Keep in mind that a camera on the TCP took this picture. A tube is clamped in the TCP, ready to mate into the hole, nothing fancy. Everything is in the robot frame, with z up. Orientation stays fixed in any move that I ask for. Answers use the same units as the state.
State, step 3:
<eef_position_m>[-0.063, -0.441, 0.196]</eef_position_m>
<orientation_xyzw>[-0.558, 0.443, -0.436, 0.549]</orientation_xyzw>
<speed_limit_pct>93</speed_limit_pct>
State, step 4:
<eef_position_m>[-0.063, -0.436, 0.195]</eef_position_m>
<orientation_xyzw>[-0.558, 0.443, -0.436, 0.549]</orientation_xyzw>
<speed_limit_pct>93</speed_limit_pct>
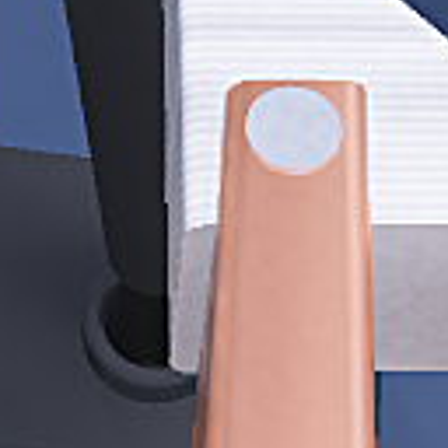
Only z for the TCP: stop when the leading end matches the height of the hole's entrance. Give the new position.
[-0.063, -0.436, 0.186]
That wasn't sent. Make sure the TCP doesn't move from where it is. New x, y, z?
[-0.063, -0.436, 0.195]
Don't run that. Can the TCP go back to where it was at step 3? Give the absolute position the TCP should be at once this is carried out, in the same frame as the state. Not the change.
[-0.063, -0.441, 0.196]
